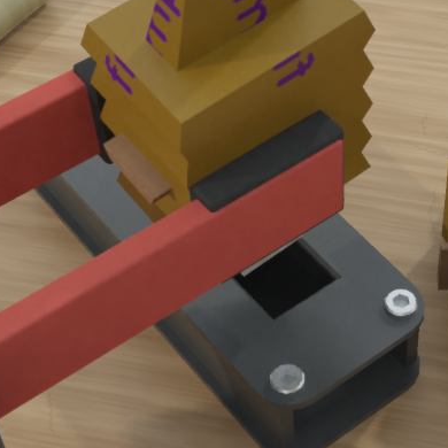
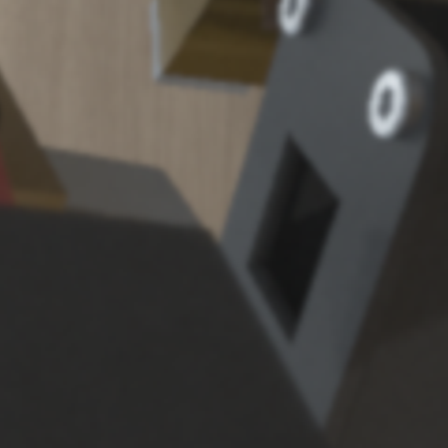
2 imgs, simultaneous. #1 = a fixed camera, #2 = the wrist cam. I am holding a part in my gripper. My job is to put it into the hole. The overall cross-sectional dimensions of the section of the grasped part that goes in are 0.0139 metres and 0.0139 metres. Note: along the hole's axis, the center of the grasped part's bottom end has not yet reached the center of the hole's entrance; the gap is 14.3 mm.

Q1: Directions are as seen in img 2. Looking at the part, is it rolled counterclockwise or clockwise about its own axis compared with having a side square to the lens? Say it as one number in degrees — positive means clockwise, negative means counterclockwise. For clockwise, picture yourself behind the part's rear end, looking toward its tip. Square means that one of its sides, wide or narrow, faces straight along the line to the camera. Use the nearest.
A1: 25

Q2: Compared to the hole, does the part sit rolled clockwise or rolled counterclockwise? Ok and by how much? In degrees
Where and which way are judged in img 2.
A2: 0°

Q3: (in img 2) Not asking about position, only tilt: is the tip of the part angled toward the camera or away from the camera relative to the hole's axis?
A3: away

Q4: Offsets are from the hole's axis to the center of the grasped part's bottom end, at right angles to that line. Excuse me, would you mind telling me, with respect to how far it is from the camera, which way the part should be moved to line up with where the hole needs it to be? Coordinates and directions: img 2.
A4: Farther from the camera

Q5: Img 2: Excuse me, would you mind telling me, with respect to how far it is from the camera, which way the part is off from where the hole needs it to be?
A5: Too near the camera

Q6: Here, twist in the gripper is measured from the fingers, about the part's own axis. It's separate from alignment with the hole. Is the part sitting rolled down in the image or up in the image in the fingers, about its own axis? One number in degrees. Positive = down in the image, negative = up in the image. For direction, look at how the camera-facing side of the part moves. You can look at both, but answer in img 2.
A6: 0

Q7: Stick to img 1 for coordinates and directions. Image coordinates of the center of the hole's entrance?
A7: (281, 272)

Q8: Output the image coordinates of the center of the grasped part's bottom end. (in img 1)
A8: (251, 233)

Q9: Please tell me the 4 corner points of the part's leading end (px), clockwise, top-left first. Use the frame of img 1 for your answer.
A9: (201, 228), (258, 191), (301, 237), (244, 276)

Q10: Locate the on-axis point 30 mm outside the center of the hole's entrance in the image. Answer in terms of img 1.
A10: (274, 169)

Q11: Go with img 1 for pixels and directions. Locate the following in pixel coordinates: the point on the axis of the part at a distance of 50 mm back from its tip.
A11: (231, 60)

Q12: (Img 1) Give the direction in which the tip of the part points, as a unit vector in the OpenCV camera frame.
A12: [-0.02, 0.53, 0.85]

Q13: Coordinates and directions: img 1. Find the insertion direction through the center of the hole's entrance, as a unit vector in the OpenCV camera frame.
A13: [-0.02, 0.63, 0.78]

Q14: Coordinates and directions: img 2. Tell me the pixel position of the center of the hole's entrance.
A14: (289, 236)

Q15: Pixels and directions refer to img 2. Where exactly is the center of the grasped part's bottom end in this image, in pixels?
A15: (164, 257)

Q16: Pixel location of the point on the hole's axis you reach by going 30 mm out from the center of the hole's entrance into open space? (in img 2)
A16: (12, 203)

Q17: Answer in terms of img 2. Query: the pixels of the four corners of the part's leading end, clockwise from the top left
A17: (166, 172), (208, 232), (162, 345), (125, 280)

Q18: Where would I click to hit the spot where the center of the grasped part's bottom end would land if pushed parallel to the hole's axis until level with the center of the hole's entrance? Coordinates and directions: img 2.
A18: (299, 273)

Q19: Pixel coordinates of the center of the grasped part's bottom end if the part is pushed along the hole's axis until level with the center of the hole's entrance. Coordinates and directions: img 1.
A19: (255, 279)

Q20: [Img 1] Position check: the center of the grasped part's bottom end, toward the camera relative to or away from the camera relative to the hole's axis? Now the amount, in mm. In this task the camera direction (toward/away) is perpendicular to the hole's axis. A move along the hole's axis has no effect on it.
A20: toward, 1.3 mm

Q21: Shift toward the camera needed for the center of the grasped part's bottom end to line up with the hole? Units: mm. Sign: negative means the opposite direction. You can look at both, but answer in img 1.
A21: -1.3
